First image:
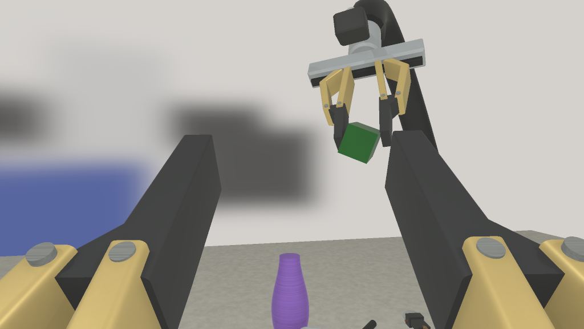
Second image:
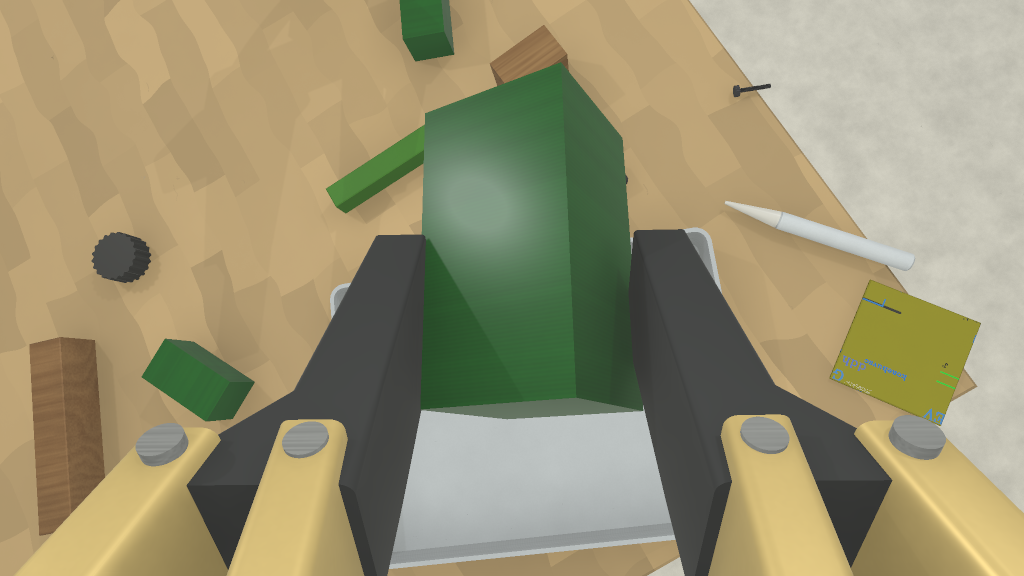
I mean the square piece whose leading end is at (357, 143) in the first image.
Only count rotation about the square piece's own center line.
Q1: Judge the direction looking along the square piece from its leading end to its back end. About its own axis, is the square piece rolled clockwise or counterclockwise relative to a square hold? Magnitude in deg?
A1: Clockwise, 28.7°

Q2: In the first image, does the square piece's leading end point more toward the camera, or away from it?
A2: Toward

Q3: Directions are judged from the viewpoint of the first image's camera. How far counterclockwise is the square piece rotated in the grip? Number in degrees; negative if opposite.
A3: -28.7
